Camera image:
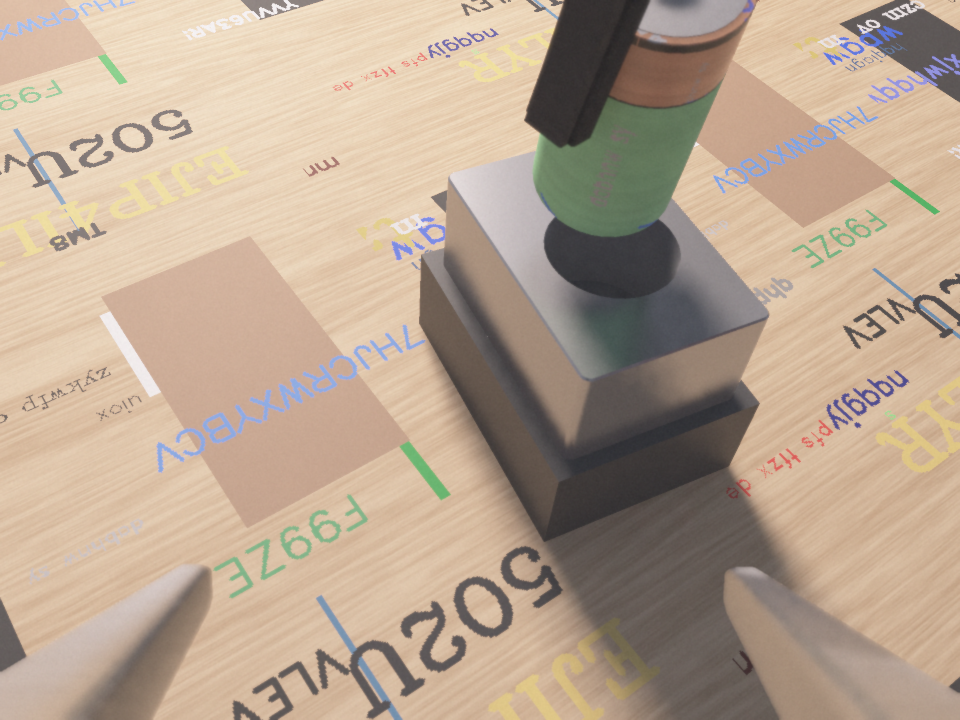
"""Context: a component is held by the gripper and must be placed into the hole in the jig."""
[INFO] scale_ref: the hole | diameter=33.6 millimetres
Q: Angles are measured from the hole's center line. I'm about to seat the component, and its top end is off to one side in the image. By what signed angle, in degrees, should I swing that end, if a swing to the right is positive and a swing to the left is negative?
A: -4°
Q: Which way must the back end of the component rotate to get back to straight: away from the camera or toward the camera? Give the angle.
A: Away from the camera, 13°
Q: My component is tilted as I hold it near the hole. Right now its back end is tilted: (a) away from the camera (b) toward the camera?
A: b
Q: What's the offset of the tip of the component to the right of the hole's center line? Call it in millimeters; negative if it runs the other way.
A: -5.9
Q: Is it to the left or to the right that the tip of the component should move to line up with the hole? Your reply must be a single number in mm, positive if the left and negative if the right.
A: -5.9
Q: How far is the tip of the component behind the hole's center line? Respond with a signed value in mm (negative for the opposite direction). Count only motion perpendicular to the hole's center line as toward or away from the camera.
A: 4.4
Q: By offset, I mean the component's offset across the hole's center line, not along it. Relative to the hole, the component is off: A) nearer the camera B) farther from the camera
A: B
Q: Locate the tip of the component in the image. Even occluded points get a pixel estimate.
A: (602, 177)
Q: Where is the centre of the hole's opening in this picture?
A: (612, 247)
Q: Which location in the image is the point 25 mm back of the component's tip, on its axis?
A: (625, 106)
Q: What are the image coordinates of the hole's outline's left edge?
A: (544, 233)
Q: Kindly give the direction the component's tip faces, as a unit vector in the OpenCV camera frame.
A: [-0.08, 0.43, 0.90]
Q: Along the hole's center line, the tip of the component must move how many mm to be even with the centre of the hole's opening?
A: 16.9 mm
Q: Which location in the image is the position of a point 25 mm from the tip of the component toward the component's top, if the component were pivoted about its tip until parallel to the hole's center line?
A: (621, 87)
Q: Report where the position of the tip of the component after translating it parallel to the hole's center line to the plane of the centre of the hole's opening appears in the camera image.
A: (591, 230)
